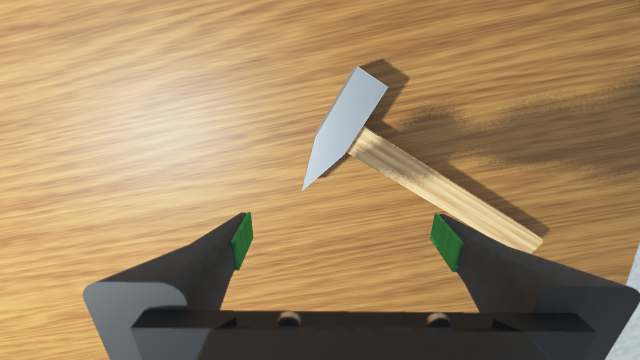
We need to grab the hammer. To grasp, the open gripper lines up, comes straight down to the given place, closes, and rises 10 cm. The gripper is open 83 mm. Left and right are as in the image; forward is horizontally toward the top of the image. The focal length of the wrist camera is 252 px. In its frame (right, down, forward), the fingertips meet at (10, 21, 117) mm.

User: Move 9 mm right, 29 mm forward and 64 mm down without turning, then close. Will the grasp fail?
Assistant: No
